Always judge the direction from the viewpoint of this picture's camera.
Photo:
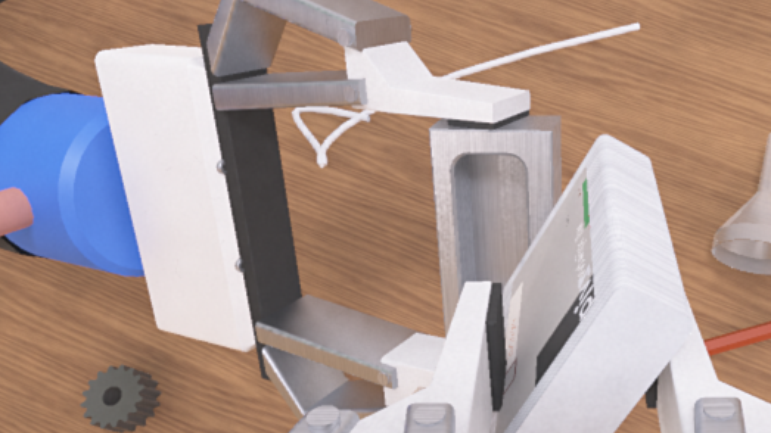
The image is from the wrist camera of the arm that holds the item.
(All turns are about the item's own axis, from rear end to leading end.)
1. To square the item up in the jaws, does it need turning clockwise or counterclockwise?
counterclockwise
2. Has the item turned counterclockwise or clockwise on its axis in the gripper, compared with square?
clockwise
